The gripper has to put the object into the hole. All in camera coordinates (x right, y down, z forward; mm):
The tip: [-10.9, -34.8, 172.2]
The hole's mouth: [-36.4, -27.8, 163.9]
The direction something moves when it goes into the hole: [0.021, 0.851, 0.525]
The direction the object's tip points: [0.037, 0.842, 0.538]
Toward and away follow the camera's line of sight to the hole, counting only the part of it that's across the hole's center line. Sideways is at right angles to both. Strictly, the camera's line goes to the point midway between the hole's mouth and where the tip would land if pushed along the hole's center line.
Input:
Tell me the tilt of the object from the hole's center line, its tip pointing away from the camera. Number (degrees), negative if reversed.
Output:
1
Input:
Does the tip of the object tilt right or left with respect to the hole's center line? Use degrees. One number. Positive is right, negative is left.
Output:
1
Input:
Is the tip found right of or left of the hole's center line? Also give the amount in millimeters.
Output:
27 mm right
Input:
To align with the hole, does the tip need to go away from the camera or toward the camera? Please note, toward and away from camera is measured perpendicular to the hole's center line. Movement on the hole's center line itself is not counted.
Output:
Toward
